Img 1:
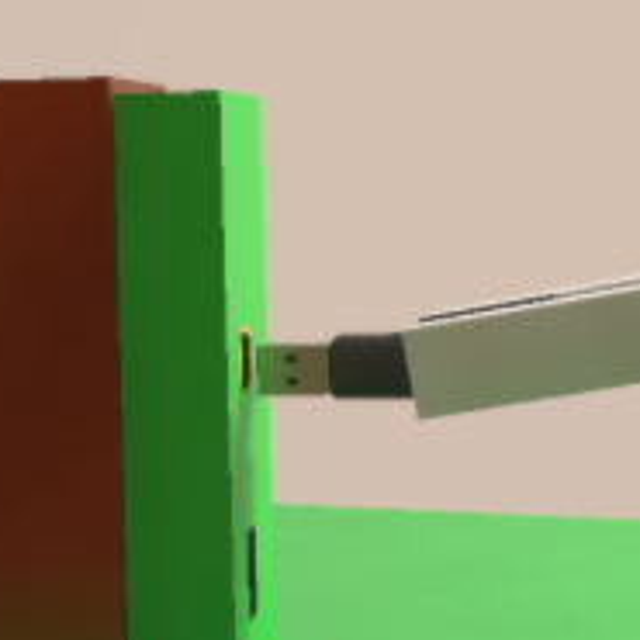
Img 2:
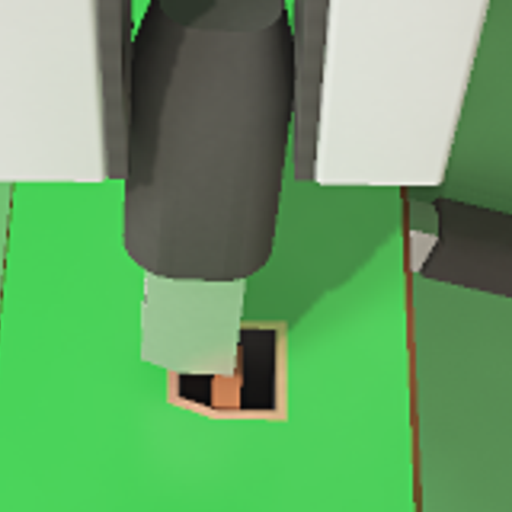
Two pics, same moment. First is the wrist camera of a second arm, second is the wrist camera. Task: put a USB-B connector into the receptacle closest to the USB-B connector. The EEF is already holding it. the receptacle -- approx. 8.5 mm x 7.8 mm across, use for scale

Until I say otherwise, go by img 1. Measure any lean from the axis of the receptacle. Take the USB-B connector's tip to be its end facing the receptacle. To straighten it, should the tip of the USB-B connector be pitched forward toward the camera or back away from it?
The tip should be pitched forward toward the camera.

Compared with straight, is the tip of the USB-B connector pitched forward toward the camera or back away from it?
The tip is pitched back away from the camera.

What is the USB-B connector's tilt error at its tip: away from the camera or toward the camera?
The tip is off by 4° away from the camera.

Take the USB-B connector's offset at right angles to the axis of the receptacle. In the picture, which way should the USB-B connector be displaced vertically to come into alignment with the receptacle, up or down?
Up

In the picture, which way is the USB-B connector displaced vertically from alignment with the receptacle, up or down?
Down

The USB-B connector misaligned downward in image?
Yes

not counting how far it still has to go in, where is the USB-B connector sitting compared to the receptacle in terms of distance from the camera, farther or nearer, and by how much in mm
farther, 3.4 mm

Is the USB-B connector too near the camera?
No

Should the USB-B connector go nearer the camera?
Yes
